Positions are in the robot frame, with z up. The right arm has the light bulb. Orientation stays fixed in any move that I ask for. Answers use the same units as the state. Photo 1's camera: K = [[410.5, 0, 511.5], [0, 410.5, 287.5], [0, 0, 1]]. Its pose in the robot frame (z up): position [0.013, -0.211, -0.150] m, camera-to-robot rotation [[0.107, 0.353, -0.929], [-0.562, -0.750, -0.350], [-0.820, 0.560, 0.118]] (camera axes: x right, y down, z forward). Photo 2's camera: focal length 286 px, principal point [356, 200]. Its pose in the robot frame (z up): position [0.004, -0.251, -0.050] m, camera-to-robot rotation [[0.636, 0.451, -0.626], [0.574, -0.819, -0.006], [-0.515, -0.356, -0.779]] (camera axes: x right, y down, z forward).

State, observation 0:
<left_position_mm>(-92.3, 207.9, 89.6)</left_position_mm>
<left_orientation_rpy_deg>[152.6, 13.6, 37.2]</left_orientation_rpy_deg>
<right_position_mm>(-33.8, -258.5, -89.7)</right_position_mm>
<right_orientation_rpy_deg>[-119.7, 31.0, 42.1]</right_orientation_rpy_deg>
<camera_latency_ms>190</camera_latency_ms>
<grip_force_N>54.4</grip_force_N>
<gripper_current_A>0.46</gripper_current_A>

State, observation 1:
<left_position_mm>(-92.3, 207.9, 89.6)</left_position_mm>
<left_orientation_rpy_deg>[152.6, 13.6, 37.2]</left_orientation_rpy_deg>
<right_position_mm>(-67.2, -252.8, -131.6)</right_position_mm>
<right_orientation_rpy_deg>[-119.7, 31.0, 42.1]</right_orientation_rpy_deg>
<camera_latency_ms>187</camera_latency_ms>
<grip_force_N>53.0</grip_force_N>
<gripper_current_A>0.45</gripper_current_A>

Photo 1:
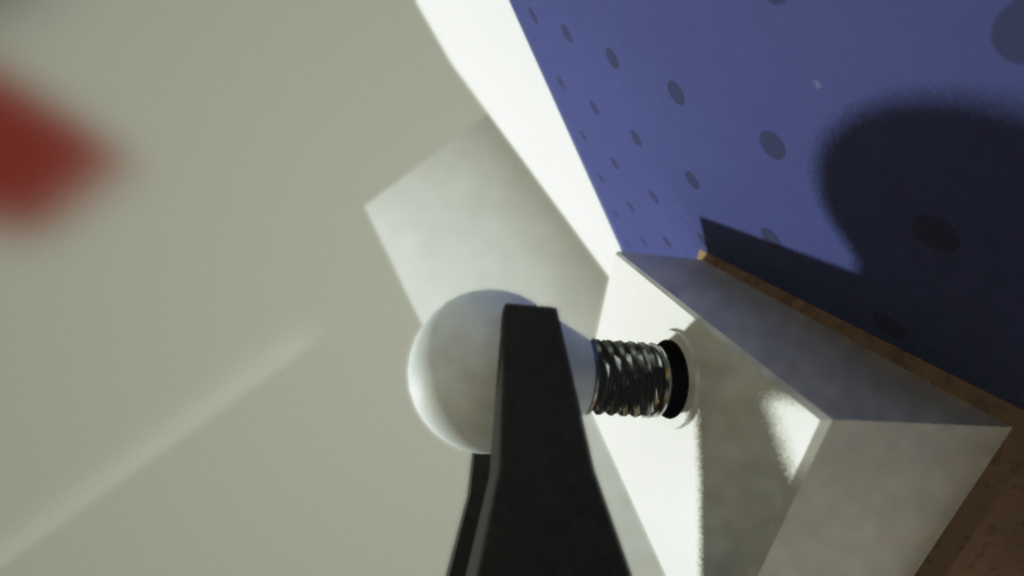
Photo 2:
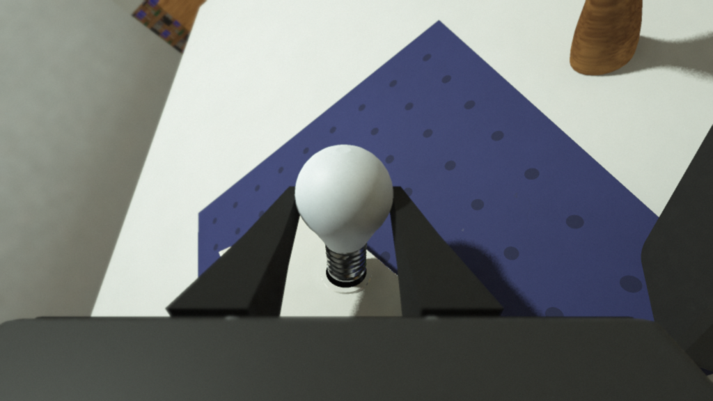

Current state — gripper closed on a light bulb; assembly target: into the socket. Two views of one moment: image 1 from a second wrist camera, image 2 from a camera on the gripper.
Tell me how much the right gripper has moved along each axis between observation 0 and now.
(-33.4, 5.7, -41.9)
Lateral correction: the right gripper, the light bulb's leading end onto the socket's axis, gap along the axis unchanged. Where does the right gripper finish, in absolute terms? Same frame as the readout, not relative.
(-67.9, -252.6, -131.7)
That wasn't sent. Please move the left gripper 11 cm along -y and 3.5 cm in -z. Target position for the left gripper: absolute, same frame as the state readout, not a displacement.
(-92.3, 97.9, 54.6)
